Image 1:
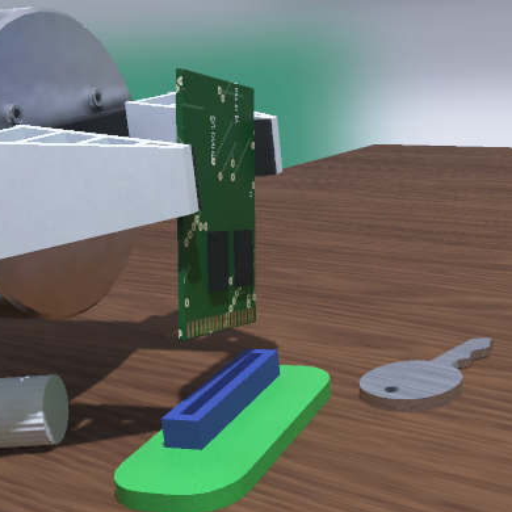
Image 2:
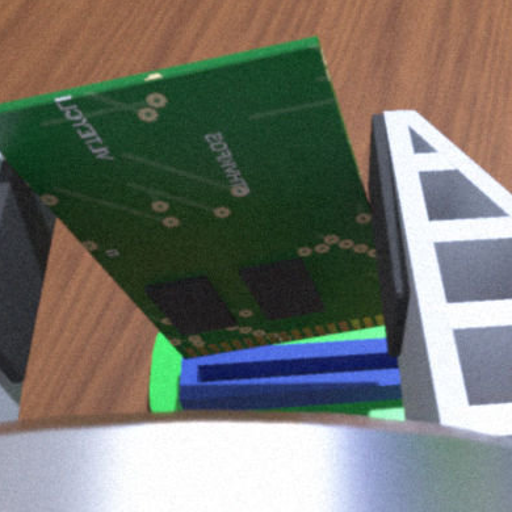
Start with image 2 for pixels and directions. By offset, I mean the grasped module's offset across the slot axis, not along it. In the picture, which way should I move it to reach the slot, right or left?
right

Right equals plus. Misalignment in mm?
-2.0 mm

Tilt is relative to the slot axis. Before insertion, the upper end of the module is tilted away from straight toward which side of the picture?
Left

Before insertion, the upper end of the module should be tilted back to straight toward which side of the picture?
Right

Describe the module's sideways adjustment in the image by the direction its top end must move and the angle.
Right, 12°
